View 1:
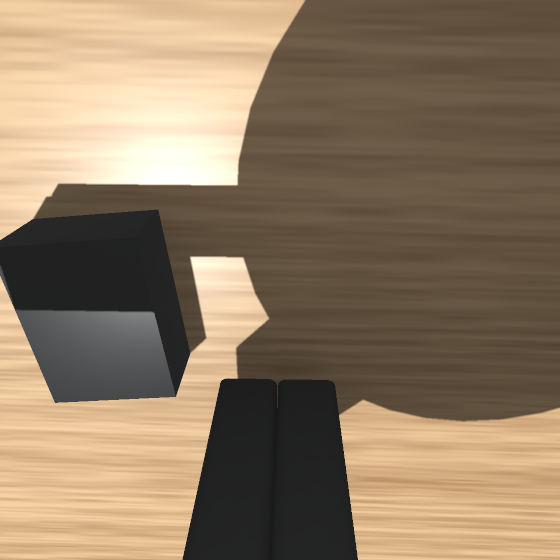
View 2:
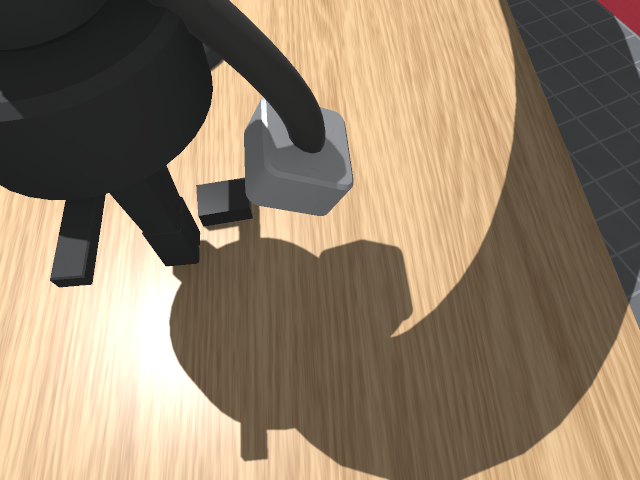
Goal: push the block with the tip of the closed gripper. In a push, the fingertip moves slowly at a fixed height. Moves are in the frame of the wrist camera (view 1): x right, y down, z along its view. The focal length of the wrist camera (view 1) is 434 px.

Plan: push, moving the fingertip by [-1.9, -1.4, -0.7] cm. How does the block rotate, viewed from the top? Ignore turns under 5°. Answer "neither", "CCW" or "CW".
CW
